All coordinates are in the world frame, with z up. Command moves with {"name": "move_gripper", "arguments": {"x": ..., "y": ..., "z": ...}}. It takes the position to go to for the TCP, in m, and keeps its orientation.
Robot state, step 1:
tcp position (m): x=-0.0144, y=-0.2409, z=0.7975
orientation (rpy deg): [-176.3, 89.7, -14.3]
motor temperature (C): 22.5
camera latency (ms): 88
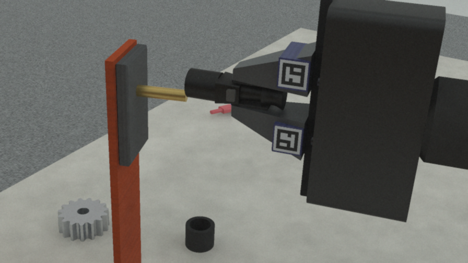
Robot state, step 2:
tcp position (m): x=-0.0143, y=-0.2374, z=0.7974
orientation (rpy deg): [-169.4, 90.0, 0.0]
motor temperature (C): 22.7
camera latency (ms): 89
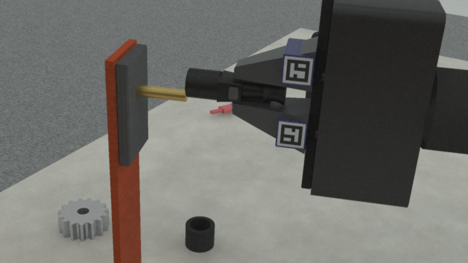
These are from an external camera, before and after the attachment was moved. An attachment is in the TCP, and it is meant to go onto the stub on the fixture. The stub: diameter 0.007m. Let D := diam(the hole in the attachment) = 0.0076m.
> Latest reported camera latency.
89 ms
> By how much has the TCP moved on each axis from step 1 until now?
x=0.0001, y=0.0035, z=-0.0001
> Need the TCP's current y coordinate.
-0.2374 m
